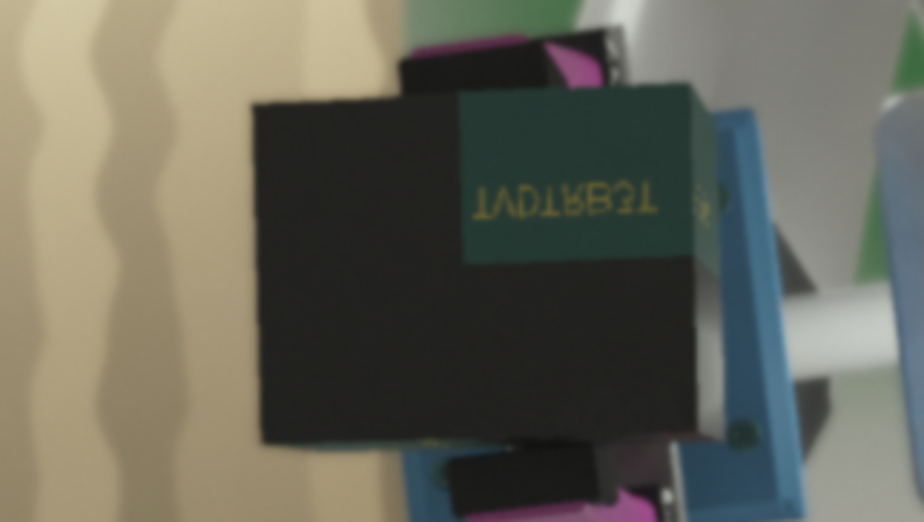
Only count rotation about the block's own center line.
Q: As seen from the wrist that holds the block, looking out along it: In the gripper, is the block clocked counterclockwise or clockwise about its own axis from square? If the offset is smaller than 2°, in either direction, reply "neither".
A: counterclockwise
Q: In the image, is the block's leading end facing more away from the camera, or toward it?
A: toward
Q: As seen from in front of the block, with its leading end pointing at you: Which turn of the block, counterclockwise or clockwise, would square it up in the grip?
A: counterclockwise
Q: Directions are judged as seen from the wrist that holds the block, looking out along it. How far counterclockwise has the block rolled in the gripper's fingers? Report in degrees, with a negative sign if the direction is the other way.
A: +6
